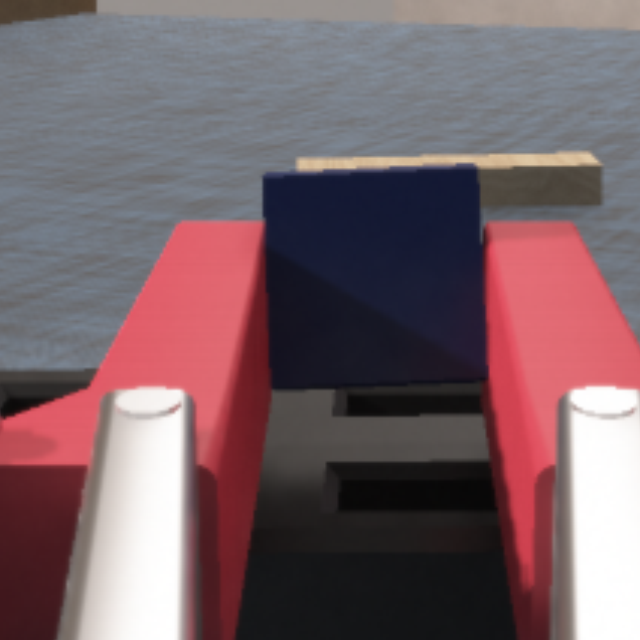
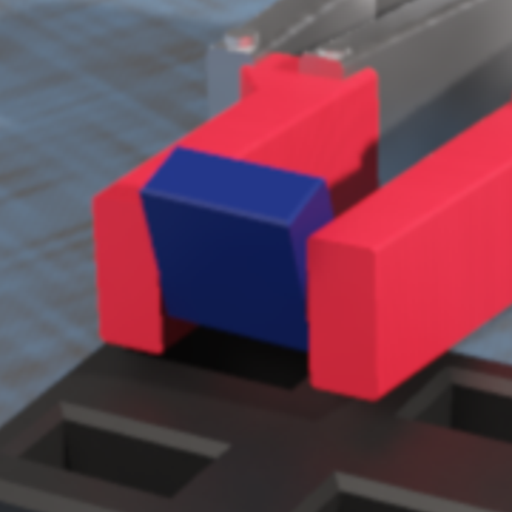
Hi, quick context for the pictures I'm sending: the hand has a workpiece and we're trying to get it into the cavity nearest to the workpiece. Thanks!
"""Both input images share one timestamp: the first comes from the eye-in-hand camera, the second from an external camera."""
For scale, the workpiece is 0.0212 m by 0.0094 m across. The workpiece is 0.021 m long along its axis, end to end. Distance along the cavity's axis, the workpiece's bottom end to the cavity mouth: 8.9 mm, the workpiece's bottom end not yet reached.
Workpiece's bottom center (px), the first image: (379,384)
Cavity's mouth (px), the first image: (454,485)
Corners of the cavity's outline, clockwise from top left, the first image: (339,466), (564,464), (576,505), (335,506)
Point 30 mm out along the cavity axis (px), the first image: (452,183)
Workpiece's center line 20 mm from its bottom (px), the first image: (371,184)
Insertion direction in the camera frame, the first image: [0.01, 0.99, 0.17]
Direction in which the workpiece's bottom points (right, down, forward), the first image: [0.04, 1.00, -0.08]
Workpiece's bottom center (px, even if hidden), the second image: (258,312)
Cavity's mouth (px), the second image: (234,346)
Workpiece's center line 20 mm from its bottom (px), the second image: (232,190)
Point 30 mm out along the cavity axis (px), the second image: (217,136)
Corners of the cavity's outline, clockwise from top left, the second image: (138,347), (183,311), (331,345), (288,383)
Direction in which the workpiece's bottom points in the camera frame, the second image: [0.20, 0.74, 0.65]
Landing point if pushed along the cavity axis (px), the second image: (263,373)
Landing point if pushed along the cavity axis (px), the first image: (381,469)

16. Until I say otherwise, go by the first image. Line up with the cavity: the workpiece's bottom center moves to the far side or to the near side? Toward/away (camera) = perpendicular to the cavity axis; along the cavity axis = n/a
Near side

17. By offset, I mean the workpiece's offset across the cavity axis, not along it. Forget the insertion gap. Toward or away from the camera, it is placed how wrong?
Too far away from the camera

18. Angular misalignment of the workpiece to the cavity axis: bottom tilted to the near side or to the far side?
Near side

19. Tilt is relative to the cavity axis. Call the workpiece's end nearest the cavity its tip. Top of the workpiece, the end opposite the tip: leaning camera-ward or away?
Away

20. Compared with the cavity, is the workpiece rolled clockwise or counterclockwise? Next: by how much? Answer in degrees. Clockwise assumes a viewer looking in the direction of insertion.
Counterclockwise, 1°

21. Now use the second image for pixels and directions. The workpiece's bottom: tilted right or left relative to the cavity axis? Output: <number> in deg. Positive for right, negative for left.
+6

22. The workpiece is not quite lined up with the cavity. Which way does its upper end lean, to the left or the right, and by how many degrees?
To the left, 6°
